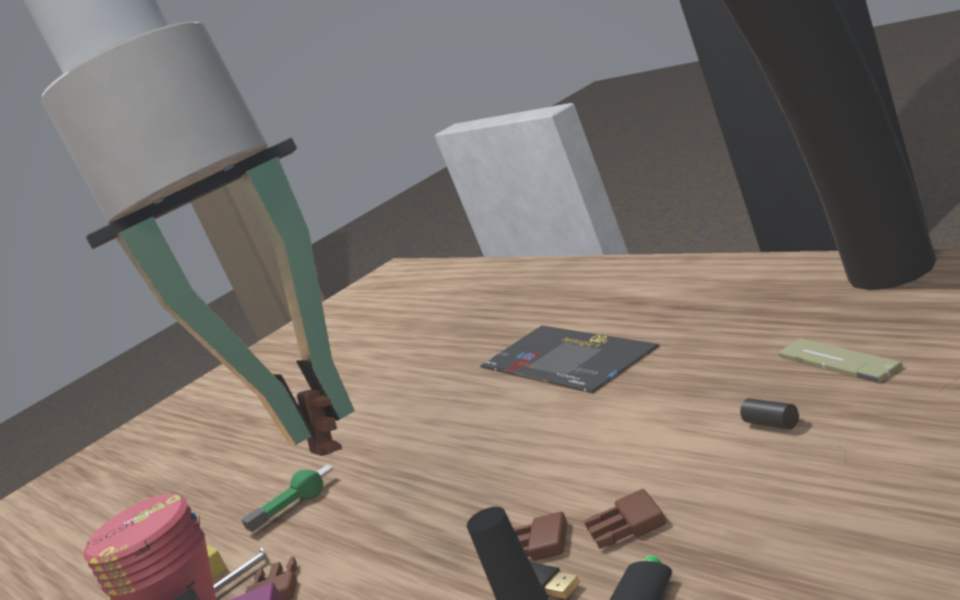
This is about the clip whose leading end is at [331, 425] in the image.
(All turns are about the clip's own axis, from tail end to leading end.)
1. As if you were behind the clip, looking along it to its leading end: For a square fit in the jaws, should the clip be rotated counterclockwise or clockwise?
Clockwise
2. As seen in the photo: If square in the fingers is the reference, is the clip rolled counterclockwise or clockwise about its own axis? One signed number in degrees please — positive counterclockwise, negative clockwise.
-15
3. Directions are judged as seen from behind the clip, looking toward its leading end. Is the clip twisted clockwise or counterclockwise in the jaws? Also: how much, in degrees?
Counterclockwise, 15°
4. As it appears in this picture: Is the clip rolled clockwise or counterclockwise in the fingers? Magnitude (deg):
Clockwise, 15°
